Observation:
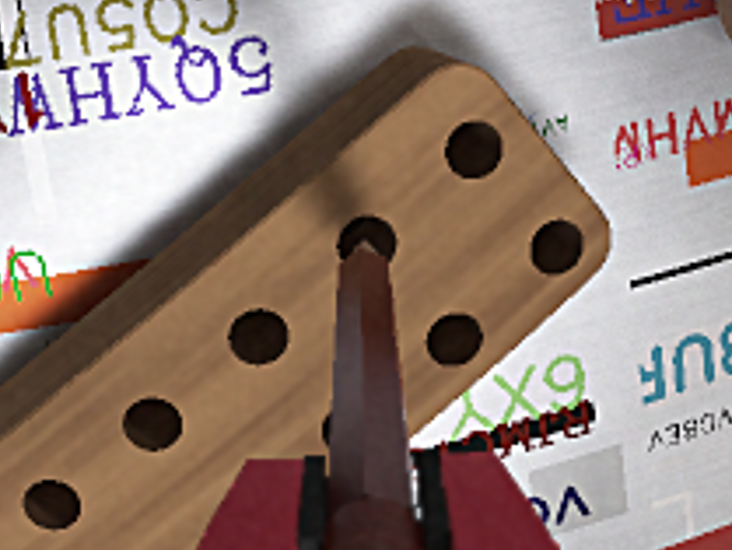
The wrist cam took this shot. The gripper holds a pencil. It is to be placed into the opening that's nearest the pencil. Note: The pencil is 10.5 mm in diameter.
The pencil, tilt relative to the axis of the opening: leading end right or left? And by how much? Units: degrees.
Right, 11 degrees
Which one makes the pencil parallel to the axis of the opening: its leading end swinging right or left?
Left
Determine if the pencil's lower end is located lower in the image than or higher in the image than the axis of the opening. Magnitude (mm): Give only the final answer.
Higher, 1 mm
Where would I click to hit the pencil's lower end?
(363, 242)
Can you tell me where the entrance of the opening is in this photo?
(367, 244)
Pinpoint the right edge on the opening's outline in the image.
(396, 243)
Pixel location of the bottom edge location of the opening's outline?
(367, 273)
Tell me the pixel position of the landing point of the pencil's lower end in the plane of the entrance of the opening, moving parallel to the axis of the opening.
(363, 241)
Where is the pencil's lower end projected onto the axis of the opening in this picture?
(367, 245)
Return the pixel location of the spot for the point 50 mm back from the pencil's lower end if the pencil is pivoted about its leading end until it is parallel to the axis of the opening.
(426, 321)
